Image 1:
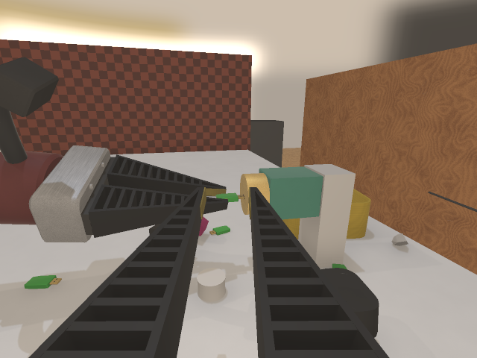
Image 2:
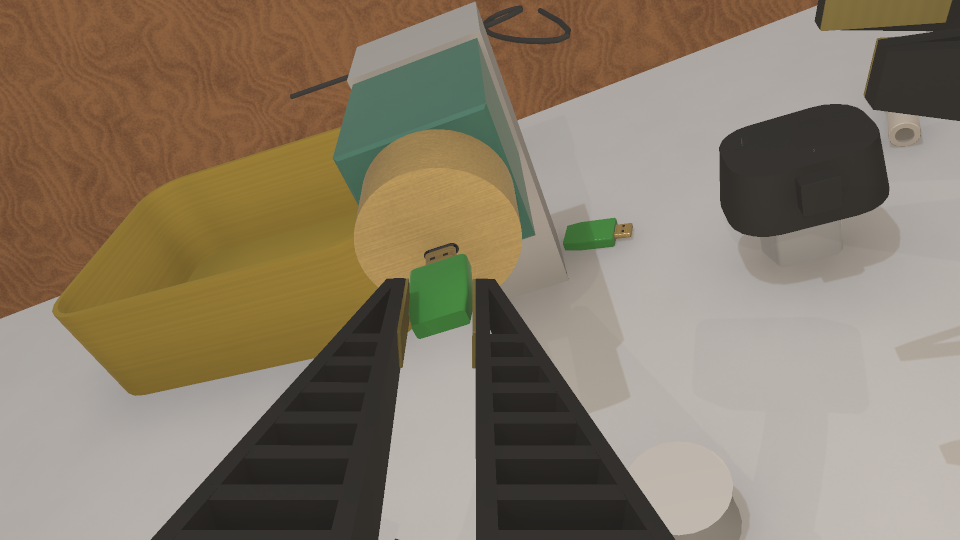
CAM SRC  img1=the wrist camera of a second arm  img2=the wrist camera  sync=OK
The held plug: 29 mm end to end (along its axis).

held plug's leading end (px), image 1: x=243, y=196
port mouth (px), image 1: x=243, y=196
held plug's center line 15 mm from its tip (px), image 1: x=229, y=197
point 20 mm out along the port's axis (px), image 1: x=225, y=197
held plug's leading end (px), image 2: x=440, y=252
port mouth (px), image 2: x=441, y=252
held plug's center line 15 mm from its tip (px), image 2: x=440, y=287
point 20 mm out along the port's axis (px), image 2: x=441, y=300
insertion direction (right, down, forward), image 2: [-0.05, -0.59, 0.81]
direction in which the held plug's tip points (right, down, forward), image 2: [-0.05, -0.59, 0.81]
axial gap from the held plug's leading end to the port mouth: 0 mm
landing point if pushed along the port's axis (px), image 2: x=440, y=252
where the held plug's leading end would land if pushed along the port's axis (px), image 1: x=243, y=196
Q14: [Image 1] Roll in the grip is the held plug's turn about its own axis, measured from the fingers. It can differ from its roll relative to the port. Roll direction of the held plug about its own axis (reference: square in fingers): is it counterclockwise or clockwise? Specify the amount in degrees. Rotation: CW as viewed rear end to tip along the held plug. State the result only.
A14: 20 deg counterclockwise
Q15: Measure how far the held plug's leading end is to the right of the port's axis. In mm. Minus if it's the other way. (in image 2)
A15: 0
